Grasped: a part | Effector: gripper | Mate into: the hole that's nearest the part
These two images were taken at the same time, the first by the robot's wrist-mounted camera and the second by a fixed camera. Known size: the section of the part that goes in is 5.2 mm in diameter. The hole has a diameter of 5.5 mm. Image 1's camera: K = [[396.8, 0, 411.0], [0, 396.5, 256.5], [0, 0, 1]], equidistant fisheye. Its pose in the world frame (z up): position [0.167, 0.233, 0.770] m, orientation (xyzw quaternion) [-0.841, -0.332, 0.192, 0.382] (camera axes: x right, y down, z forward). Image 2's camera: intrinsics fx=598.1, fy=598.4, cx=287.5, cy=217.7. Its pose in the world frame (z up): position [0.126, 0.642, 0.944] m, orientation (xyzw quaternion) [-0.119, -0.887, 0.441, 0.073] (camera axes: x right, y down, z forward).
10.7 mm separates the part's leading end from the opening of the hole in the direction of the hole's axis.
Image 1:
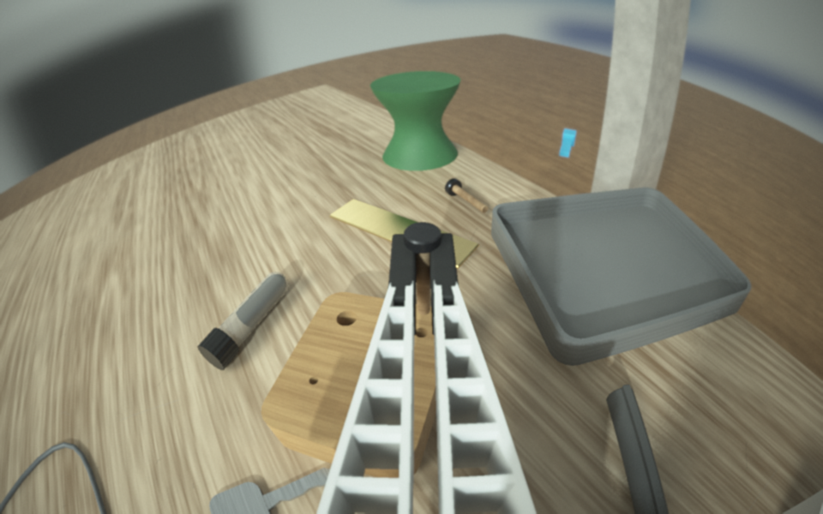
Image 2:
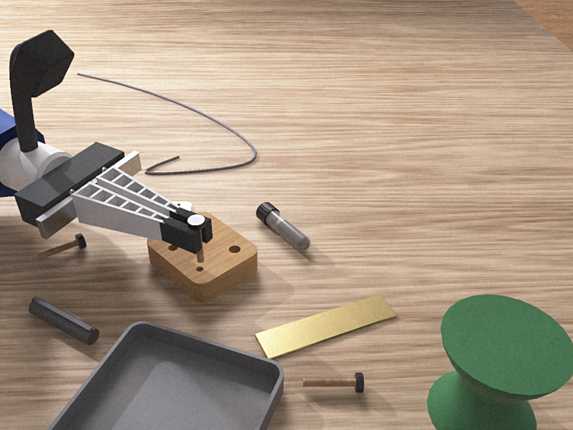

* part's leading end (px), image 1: (423, 310)
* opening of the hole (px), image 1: (421, 332)
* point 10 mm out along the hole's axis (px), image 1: (420, 316)
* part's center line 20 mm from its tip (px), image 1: (423, 272)
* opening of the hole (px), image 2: (199, 269)
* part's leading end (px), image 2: (200, 260)
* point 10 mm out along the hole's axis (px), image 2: (199, 259)
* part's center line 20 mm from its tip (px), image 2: (198, 240)
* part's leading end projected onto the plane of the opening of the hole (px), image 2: (201, 271)
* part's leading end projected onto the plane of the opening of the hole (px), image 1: (425, 327)
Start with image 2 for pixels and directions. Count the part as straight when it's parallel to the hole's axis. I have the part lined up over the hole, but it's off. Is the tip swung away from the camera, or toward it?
Away from the camera.
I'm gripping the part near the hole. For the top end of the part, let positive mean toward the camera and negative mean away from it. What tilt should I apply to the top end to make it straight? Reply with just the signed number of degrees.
-1.6
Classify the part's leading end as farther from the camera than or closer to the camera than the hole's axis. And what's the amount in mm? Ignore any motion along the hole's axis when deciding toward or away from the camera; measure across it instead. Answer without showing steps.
3 mm closer
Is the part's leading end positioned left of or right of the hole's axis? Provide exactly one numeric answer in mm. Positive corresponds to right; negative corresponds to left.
1
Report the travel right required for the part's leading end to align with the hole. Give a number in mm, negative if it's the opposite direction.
-1
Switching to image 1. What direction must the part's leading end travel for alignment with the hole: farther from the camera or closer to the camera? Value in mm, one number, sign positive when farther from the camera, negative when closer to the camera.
-3
